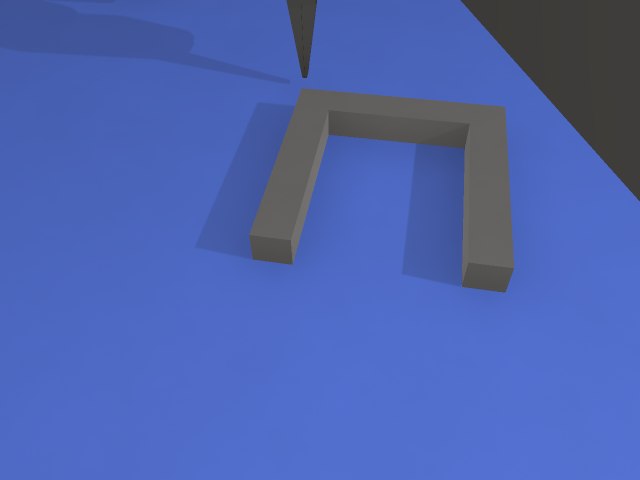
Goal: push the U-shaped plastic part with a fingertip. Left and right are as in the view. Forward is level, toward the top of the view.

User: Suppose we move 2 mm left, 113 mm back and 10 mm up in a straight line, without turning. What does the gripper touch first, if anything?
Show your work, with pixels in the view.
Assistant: Path of the gripper's tip: [305, 76] to [299, 154]
Height above the table: 9 mm to 19 mm
After 34 mm, a finger hits the U-shaped plastic part at [301, 88].
Answer: The U-shaped plastic part
